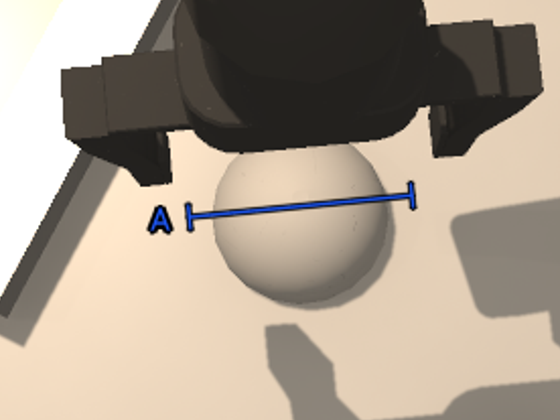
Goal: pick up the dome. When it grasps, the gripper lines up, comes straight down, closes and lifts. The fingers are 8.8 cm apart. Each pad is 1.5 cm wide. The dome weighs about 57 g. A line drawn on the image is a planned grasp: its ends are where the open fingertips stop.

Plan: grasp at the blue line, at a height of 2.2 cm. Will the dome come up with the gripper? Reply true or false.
false
